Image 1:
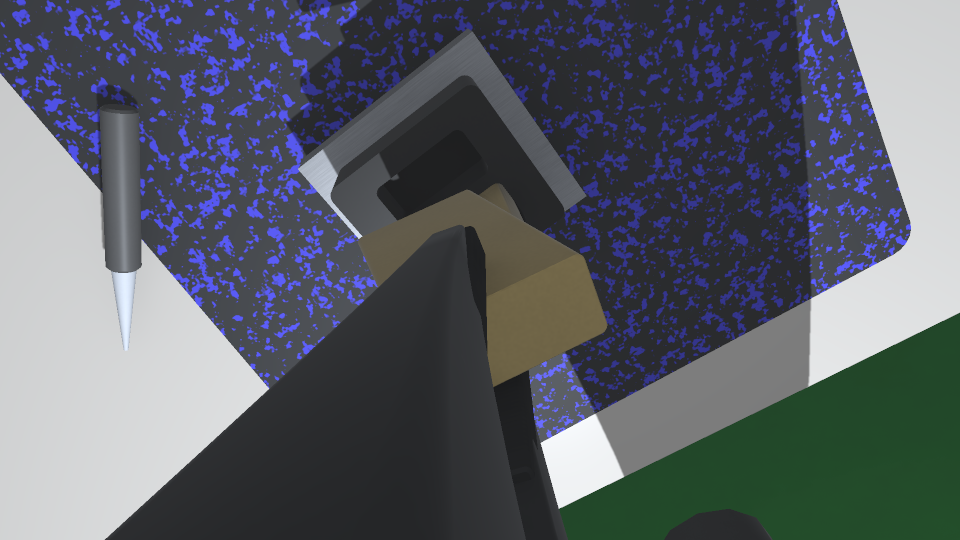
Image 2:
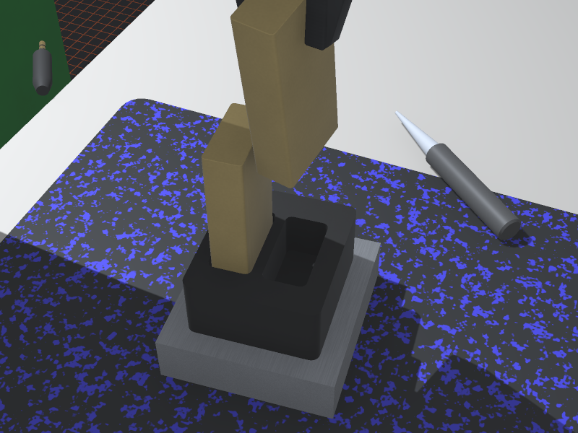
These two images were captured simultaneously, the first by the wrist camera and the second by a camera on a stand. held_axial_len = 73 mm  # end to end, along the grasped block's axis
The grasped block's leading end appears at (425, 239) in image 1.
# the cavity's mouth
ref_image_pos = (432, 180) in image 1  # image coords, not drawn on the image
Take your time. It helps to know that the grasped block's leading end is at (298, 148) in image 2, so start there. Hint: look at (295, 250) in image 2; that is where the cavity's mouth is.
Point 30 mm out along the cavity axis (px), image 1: (435, 207)
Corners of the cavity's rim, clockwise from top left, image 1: (373, 191), (458, 126), (491, 169), (407, 232)
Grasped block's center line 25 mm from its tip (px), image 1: (445, 262)
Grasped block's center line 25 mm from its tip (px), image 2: (293, 101)
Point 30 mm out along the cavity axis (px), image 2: (296, 193)
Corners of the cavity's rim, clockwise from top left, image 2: (287, 215), (329, 224), (305, 287), (260, 277)
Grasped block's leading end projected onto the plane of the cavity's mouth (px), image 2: (297, 241)
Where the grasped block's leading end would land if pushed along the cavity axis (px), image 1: (422, 190)
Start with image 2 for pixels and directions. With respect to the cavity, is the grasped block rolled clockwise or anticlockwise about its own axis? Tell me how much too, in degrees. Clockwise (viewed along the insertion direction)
Clockwise, 16°
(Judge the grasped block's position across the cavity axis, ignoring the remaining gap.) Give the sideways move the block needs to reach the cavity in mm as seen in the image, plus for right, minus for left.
-0.7 mm
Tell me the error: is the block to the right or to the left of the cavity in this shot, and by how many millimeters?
To the right, 0.7 millimeters
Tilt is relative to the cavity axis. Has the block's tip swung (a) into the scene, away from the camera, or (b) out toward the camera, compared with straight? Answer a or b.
a
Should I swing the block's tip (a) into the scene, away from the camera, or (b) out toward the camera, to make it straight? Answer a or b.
b
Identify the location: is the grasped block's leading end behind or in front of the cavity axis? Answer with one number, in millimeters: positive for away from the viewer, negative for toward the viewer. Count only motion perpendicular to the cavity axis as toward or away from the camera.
4.4
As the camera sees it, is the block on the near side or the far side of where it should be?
the far side
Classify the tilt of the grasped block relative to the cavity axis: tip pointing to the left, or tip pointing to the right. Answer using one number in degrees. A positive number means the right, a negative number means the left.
4
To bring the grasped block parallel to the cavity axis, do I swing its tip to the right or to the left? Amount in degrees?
Left, 4°
